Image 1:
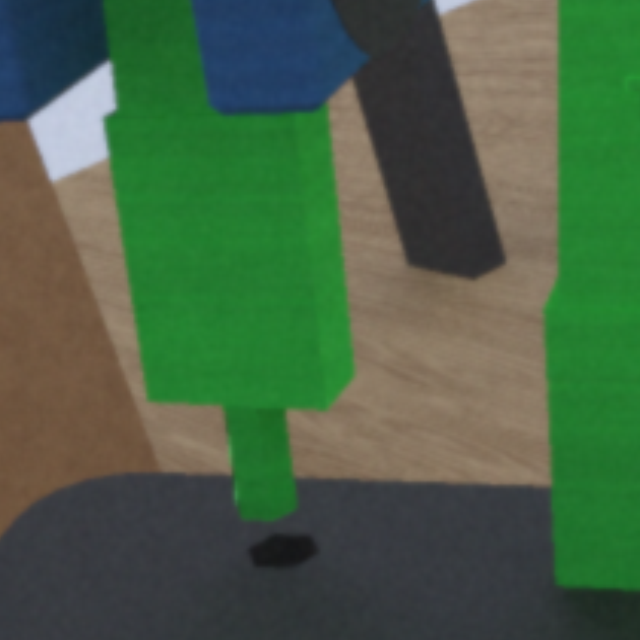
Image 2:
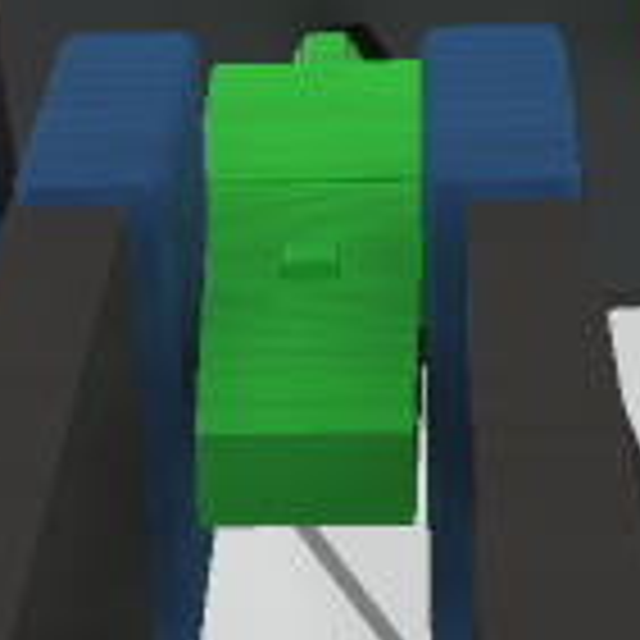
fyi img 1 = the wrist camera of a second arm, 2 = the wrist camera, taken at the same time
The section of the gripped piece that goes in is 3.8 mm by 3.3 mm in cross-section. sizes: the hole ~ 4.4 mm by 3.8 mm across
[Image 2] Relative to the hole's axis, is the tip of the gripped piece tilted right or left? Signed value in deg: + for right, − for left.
1
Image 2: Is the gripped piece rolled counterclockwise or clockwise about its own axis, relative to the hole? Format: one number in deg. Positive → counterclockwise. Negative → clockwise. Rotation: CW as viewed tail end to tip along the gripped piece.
-4
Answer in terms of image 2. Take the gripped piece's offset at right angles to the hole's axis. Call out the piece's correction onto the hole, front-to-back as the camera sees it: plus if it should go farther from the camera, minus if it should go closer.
+0.7 mm
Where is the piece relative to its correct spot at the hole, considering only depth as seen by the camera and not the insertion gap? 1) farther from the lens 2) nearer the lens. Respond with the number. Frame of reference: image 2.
2
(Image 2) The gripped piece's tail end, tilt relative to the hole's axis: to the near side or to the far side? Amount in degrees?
1° to the near side
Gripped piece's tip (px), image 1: (266, 507)
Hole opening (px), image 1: (283, 550)
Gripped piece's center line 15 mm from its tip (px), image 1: (234, 256)
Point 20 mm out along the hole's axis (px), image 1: (240, 216)
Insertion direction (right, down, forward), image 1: [0.10, 0.87, 0.48]
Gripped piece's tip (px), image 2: (327, 63)
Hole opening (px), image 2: (347, 60)
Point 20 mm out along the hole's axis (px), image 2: (347, 208)
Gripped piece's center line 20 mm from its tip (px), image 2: (320, 204)
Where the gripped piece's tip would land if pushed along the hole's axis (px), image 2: (327, 47)
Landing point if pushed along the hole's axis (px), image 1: (271, 543)
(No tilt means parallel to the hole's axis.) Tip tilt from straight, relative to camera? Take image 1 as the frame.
2° toward the camera.
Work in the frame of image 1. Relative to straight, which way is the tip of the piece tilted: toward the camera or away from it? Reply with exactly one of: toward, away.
toward
